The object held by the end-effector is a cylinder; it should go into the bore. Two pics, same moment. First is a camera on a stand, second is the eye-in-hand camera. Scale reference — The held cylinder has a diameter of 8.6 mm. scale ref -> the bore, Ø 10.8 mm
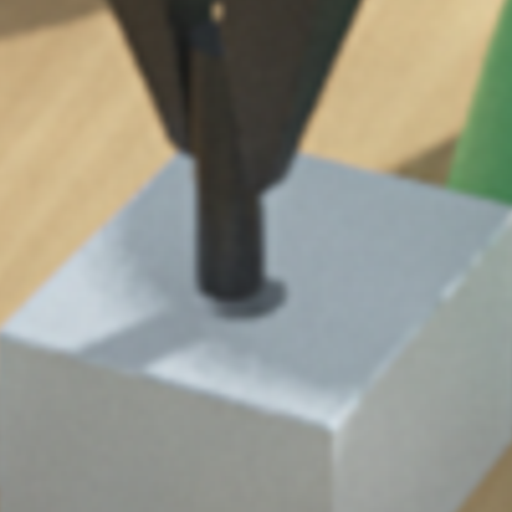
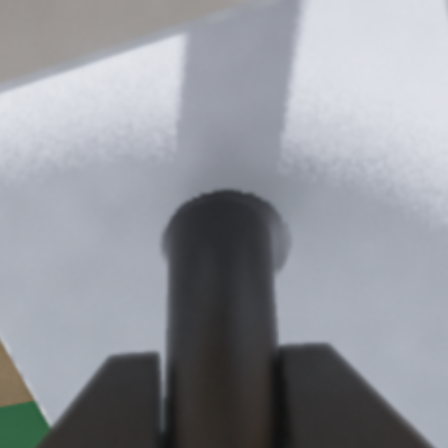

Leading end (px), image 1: [230, 281]
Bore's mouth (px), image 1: [241, 294]
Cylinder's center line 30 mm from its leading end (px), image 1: [226, 76]
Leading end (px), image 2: [220, 244]
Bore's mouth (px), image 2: [225, 244]
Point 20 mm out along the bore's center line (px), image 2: [236, 398]
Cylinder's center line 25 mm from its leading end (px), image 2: [224, 437]
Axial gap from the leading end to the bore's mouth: 3 mm
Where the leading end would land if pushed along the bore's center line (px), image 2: [218, 220]
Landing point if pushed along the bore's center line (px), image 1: [230, 304]
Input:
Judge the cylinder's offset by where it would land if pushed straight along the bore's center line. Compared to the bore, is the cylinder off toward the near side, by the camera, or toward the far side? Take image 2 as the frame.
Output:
Toward the near side, 3 mm.
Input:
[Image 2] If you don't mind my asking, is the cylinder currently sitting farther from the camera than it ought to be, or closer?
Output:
closer
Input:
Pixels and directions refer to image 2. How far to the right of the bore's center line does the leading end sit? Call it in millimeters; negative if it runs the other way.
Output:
0
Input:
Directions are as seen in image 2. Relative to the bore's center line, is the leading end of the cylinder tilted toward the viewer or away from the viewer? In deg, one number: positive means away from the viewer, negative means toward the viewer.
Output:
3
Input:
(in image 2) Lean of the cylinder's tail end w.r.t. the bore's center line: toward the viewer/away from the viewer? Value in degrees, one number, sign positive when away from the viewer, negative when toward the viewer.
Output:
-3
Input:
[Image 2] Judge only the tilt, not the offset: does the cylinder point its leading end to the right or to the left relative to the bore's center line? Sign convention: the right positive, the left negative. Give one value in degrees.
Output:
1
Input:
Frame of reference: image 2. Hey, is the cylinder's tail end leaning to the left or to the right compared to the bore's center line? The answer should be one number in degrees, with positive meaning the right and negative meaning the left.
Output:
-1
